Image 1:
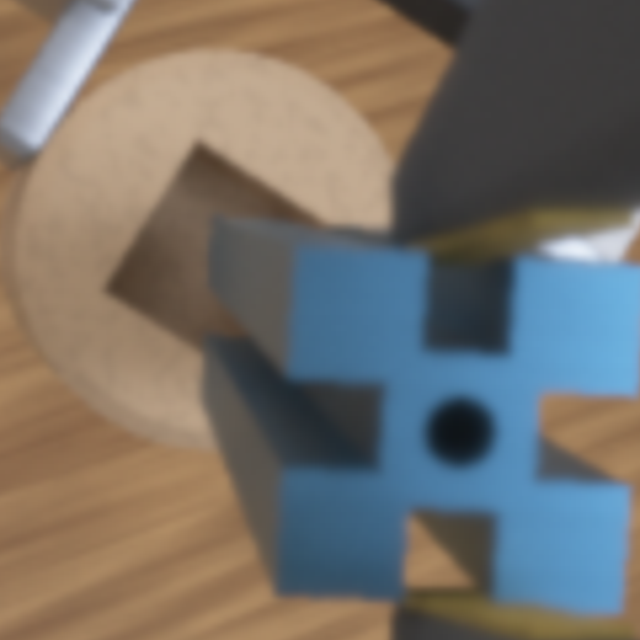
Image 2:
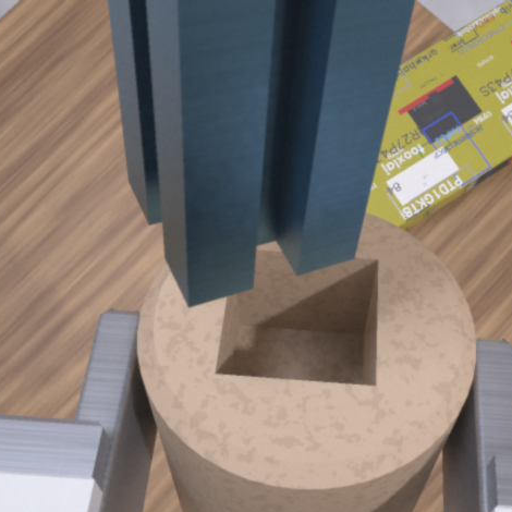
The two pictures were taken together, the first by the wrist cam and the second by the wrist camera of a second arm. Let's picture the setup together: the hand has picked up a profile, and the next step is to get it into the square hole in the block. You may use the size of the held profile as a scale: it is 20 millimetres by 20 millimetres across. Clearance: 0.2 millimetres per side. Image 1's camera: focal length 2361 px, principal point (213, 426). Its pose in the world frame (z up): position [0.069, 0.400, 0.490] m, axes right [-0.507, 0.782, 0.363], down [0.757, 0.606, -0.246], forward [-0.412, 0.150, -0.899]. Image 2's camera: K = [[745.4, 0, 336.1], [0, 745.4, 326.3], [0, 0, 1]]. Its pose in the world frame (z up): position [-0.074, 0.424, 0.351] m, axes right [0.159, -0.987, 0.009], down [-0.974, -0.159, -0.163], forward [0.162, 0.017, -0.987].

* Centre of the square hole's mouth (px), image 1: (224, 262)
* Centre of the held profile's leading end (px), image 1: (297, 314)
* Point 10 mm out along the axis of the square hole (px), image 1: (236, 263)
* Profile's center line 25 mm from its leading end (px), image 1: (317, 328)
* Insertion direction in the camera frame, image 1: [-0.13, -0.08, 0.99]
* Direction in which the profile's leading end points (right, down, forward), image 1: [-0.04, -0.10, 0.99]
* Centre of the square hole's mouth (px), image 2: (301, 313)
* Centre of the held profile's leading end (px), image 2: (240, 220)
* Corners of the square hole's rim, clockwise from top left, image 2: (234, 247), (378, 259), (376, 386), (214, 373)
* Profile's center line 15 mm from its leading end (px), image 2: (245, 115)
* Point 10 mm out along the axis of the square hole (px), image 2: (304, 267)
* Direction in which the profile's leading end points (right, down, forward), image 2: [-0.14, 0.59, 0.80]
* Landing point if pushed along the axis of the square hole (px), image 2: (244, 299)
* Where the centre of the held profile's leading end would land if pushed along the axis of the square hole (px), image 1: (274, 309)

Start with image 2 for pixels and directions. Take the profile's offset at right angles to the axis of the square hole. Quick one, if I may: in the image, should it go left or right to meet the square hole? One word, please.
right

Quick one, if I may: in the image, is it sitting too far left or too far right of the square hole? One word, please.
left

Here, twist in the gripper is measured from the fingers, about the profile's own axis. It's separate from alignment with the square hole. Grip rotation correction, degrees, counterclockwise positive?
+3°

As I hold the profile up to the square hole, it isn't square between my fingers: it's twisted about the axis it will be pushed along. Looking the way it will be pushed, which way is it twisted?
Clockwise

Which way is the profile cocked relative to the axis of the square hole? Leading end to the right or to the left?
Left

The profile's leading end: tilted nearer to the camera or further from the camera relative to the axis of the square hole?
Nearer

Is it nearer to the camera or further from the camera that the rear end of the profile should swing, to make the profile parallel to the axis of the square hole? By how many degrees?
Nearer, 3 degrees

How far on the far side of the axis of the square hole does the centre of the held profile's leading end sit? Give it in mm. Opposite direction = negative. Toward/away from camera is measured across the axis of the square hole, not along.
2.1

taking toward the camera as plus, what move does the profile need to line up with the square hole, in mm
+2.1 mm

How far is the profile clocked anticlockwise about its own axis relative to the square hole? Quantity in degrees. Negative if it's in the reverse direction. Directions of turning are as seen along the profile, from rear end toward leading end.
29

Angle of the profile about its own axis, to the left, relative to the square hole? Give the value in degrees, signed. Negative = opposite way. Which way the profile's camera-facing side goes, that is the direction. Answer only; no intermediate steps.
-29
